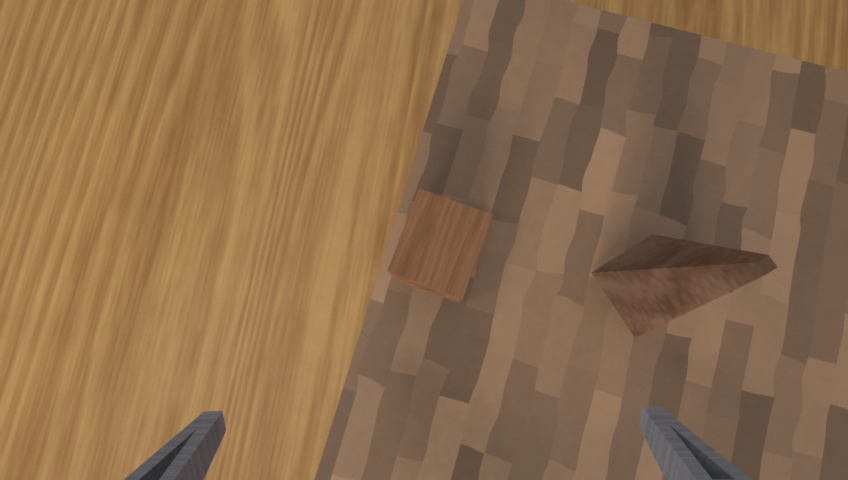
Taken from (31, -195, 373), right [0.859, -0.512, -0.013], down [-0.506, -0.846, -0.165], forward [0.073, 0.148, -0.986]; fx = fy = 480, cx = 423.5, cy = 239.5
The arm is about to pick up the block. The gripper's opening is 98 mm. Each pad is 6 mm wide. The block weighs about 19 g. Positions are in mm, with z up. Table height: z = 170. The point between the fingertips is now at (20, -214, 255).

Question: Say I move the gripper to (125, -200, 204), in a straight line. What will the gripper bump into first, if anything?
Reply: The pyramid

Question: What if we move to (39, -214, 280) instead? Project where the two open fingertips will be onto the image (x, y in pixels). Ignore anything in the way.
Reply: (254, 396) and (785, 390)

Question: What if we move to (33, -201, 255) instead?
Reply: (246, 343) and (652, 338)

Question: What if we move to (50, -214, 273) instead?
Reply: (316, 361) and (803, 356)
